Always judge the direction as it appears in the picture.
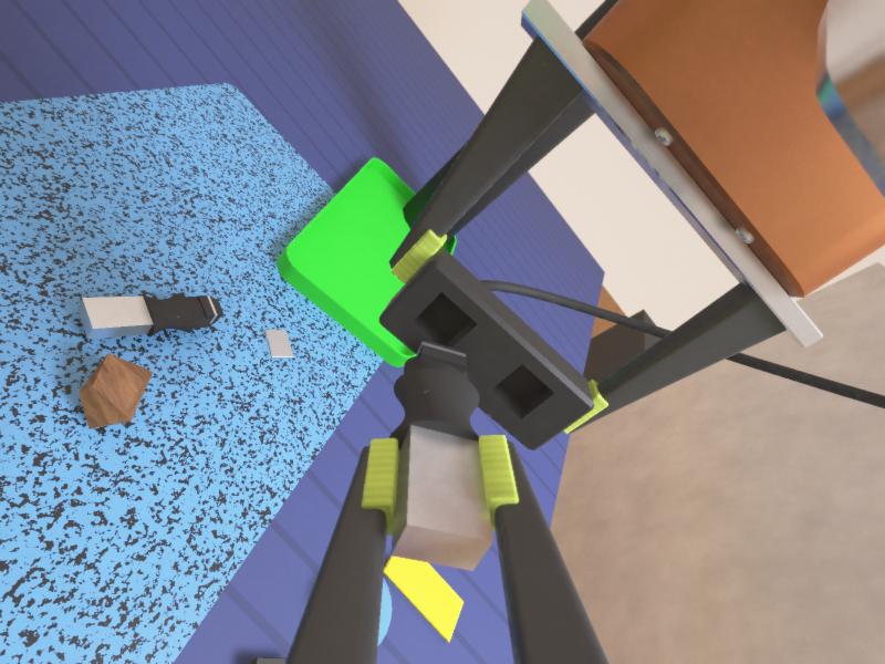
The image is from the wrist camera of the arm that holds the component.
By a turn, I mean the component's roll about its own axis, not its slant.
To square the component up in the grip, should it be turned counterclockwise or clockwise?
counterclockwise
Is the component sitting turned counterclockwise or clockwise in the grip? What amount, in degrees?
clockwise, 21°
